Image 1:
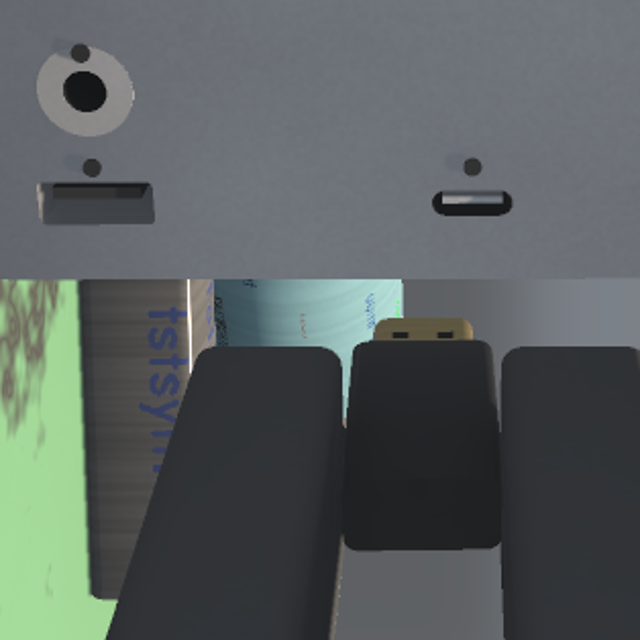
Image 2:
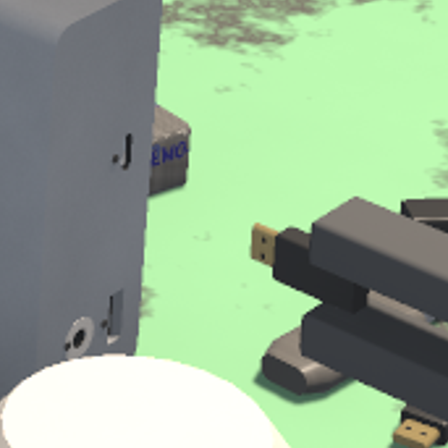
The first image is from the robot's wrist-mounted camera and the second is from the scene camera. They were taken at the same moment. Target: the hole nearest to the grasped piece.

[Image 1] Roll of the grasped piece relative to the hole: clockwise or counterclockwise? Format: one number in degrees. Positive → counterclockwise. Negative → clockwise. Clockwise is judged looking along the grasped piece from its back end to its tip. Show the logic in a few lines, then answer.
Across its tip, its midline runs from (374, 330) to (471, 329)
Matched to the hole, that would run from (374, 330) to (471, 329)
So it's rolled about 0°
Final answer: 0

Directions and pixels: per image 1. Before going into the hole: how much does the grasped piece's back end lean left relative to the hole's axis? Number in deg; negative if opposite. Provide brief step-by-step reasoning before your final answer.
Tip at (423, 330)
20 mm back along its center line: (422, 459)
If it were straight, that would be at (417, 465)
The difference has a component of 4.5 px right
At about 13.98 px/mm, that's 4.5 / 13.98 = 0.3 mm
Its back end leans asin(0.3 / 20) = 1° that way, so its tip points left
Final answer: -1

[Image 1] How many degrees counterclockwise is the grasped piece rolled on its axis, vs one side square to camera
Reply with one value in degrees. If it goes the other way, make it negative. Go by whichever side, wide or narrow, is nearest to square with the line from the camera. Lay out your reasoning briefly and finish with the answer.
Across its tip, its midline runs from (374, 330) to (471, 329)
Square to the camera, that would run from (374, 329) to (471, 330)
So it's rolled about 1° counterclockwise
Final answer: +1

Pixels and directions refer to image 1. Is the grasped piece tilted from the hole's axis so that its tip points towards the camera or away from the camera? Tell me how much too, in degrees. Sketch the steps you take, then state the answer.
If it were straight, the grasped piece would be seen about 29° from end-on
It's seen about 27° from end-on
Its back end leans 29 - 27 = 2° towards the camera, so its tip points away from the camera
Final answer: 2 degrees away

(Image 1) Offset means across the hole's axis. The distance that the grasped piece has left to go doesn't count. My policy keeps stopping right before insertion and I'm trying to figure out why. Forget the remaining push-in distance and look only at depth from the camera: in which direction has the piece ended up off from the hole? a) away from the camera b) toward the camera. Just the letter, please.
b

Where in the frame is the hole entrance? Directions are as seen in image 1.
(472, 203)

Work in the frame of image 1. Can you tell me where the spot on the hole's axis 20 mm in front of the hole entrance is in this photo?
(475, 287)

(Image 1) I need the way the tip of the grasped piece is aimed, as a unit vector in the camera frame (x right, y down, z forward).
[-0.02, -0.35, 0.94]

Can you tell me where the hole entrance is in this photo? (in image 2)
(127, 152)

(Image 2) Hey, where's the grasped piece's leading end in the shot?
(253, 240)

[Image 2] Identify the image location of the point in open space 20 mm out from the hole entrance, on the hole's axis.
(202, 184)

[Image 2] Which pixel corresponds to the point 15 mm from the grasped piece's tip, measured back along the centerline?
(313, 266)

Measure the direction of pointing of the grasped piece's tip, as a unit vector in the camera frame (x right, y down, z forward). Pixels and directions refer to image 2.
[-0.71, -0.26, 0.66]

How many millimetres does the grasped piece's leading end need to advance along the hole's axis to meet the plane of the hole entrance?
37.0 mm

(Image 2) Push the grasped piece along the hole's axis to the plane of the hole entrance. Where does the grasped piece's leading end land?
(112, 178)

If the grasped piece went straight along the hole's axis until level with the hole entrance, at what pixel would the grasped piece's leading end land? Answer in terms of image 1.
(429, 162)
